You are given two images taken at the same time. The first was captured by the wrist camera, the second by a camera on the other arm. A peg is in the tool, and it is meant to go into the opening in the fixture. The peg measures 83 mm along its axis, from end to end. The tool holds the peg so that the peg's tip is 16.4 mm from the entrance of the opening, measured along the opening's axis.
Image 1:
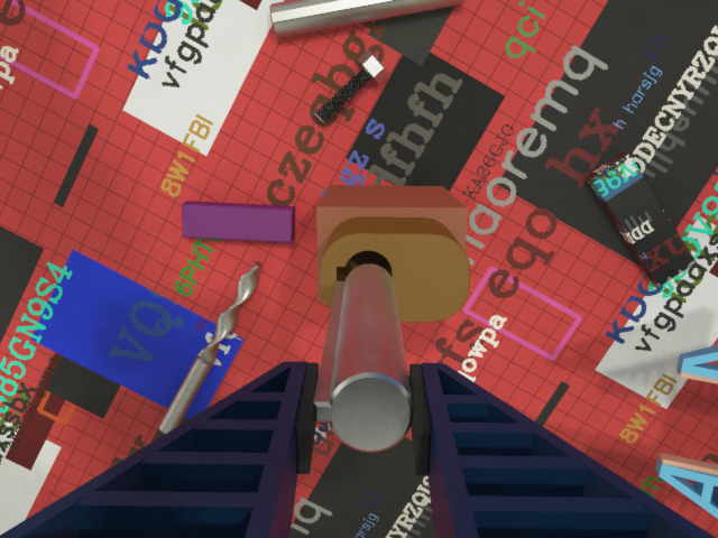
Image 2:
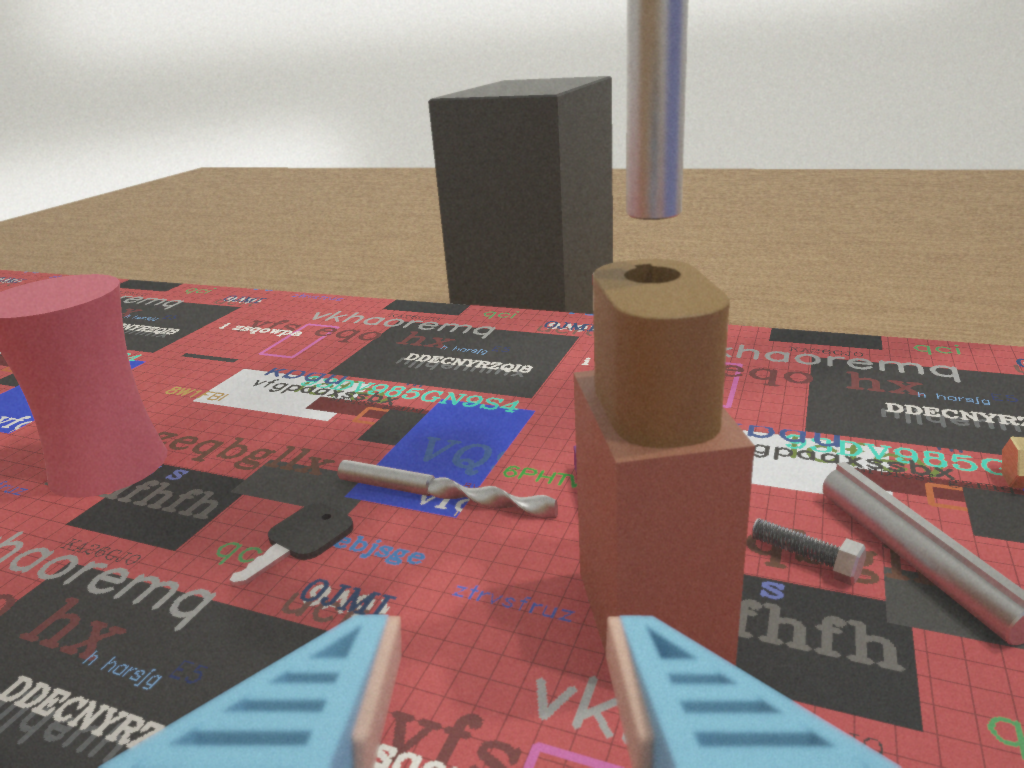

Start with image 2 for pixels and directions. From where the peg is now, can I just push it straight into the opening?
Yes. It's lined up and straight, so guide it straight in.
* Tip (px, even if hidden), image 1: (369,287)
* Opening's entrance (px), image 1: (368,274)
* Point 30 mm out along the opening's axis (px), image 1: (368,300)
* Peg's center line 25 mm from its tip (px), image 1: (369,312)
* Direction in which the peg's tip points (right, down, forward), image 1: [0.01, -0.22, 0.98]
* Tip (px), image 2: (653,213)
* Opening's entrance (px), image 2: (652,274)
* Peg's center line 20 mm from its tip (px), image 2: (655,132)
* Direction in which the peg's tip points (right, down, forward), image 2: [0.07, 0.90, 0.44]
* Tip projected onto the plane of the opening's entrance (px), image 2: (652,274)
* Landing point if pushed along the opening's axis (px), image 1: (368,274)
